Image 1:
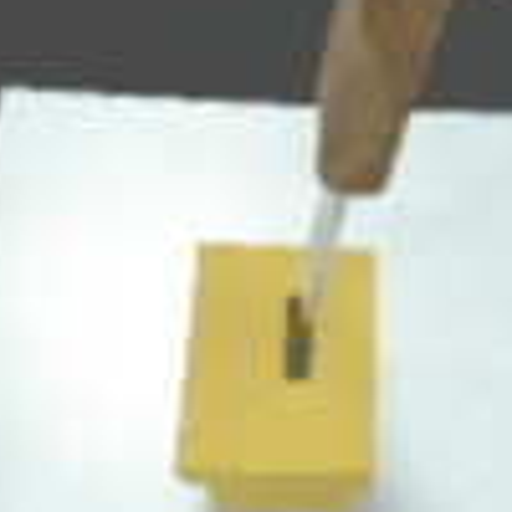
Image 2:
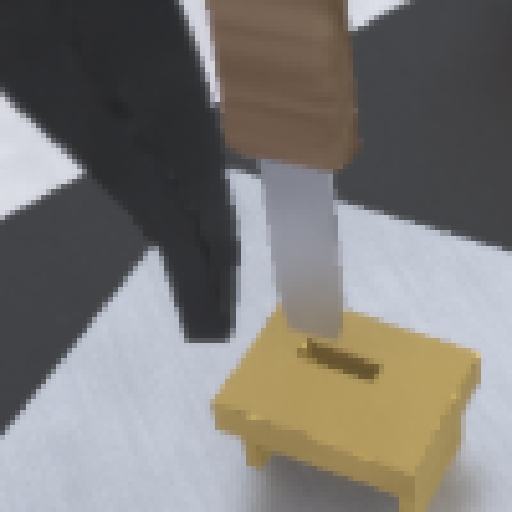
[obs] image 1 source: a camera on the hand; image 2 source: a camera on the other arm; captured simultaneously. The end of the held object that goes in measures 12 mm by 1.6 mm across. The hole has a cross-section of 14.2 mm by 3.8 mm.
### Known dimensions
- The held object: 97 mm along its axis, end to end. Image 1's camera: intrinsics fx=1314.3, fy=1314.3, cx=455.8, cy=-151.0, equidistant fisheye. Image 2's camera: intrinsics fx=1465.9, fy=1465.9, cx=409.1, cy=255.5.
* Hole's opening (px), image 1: [298, 336]
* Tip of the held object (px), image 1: [306, 295]
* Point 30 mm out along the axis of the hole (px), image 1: [295, 226]
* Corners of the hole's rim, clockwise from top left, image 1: [288, 293], [313, 294], [310, 380], [283, 379]
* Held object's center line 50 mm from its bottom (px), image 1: [372, 58]
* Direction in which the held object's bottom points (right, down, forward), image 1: [-0.23, 0.79, 0.57]
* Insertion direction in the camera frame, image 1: [-0.08, 0.75, 0.65]
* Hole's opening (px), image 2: [339, 360]
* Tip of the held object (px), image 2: [314, 333]
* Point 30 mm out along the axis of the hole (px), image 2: [324, 235]
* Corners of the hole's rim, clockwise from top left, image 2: [307, 339], [382, 364], [372, 380], [297, 355]
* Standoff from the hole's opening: 3.7 mm
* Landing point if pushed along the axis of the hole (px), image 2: [316, 347]
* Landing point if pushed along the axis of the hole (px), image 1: [306, 307]
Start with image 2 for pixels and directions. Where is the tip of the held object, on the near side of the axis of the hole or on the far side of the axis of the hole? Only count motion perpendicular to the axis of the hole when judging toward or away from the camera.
Far side
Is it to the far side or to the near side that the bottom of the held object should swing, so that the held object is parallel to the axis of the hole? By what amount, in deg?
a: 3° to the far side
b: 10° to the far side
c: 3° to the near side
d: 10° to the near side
b
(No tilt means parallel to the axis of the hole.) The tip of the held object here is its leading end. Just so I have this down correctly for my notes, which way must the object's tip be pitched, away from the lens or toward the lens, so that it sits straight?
Away
